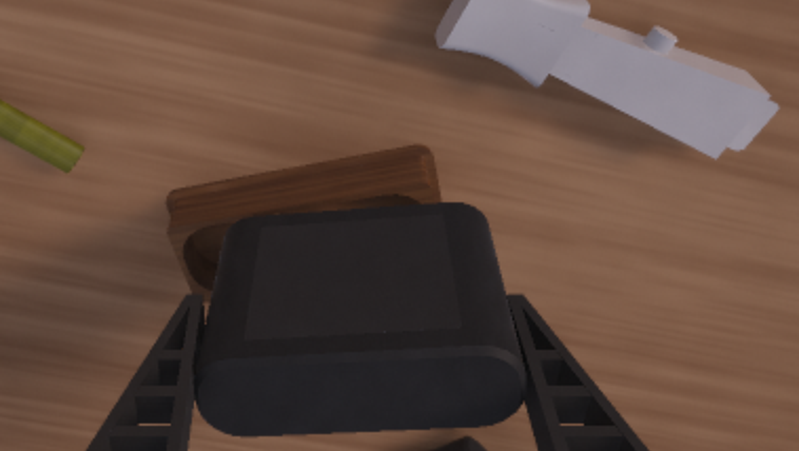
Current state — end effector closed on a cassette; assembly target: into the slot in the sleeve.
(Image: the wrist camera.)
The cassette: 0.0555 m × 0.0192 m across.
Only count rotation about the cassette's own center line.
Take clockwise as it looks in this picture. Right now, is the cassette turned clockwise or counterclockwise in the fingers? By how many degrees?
Counterclockwise, 7°

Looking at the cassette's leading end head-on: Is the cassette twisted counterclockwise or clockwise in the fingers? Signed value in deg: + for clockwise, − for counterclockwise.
7
